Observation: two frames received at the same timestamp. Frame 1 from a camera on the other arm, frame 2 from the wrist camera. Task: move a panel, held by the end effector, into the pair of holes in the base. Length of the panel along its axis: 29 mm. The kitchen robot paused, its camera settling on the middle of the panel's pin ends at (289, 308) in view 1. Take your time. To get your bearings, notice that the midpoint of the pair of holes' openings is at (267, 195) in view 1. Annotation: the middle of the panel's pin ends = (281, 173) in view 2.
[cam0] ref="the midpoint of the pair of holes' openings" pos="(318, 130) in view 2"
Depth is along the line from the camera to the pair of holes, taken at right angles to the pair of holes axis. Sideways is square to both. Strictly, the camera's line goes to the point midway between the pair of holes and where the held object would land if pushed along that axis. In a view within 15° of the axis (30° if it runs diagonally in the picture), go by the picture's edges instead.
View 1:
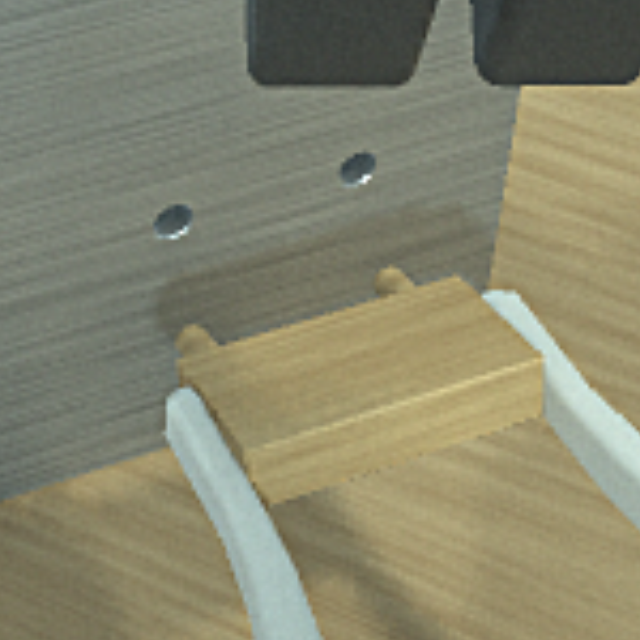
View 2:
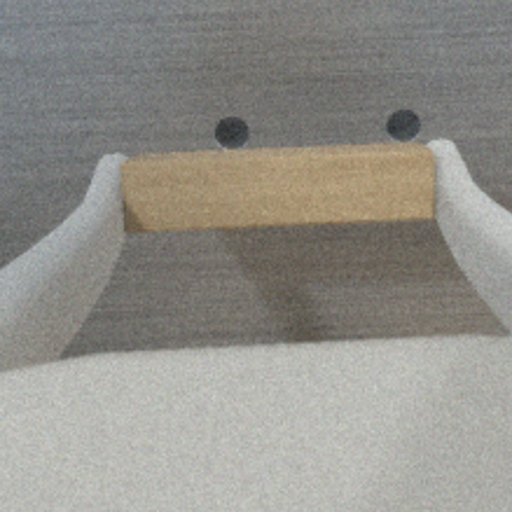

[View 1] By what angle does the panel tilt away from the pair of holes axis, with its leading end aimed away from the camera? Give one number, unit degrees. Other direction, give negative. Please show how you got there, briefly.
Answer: If it were straight, the panel would be seen about 52° from end-on
It's seen about 39° from end-on
Its back end leans 52 - 39 = 13° towards the camera, so its leading end points away from the camera
Answer: 13
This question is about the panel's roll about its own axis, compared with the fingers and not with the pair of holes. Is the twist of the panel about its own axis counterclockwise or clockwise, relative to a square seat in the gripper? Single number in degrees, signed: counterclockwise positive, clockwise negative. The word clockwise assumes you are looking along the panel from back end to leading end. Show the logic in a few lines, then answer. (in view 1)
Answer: Across its leading end, its midline runs from (174, 342) to (399, 275)
Square in the fingers, that would run from (174, 342) to (399, 275)
So it's rolled about 0°
Answer: 0
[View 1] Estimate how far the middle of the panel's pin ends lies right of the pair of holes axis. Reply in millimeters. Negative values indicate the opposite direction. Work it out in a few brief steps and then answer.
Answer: Leading end at (289, 308), pair of holes at (267, 195)
Gap along the axis ≈ 19.0 mm
Pushed straight in, it lands at (225, 210)
Its miss has a component of 43.3 px left
Scale that way ≈ 7.74 px/mm
Offset = 43.3 / 7.74 = 5.6 mm
Answer: -5.6
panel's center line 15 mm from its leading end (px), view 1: (344, 369)
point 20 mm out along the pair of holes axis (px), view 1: (336, 296)
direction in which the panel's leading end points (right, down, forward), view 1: [-0.37, -0.40, 0.84]
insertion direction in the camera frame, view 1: [-0.39, -0.60, 0.70]
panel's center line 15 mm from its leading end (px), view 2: (280, 182)
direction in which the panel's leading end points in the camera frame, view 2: [-0.04, -0.11, 0.99]
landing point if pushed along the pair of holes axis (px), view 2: (279, 135)
